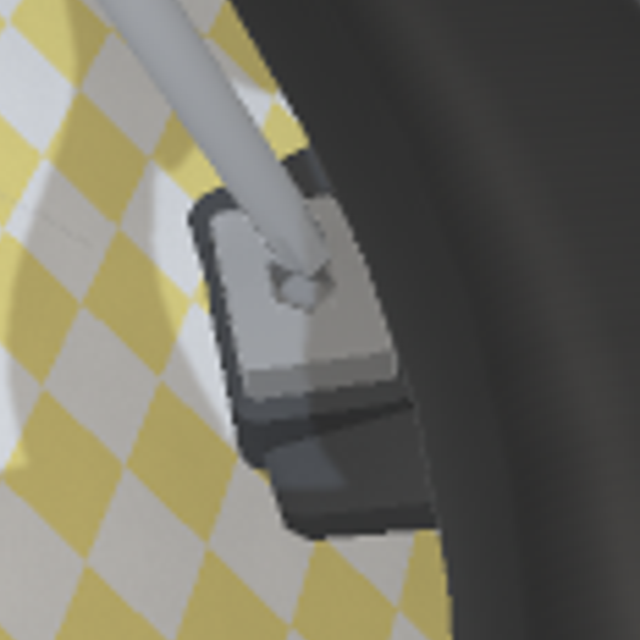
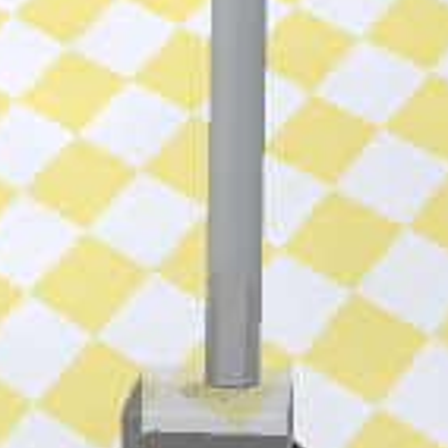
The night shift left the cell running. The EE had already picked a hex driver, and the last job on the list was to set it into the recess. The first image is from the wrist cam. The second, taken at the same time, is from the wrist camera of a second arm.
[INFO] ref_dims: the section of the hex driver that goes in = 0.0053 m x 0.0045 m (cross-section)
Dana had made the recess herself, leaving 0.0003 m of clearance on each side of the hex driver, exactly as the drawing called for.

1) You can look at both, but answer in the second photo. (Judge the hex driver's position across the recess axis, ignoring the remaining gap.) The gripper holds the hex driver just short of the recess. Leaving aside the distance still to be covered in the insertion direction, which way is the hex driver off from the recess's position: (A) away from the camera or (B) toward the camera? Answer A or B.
B
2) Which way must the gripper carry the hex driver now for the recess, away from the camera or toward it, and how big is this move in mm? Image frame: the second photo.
Away from the camera, 1.1 mm.
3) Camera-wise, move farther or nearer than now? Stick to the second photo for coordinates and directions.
Farther
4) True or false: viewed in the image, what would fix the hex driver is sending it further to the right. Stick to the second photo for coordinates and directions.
False
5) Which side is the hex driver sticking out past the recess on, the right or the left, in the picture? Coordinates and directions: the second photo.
right
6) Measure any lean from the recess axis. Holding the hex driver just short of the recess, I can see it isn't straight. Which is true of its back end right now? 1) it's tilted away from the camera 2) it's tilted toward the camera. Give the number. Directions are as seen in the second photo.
1
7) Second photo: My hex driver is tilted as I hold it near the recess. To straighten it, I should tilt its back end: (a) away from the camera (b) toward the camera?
b
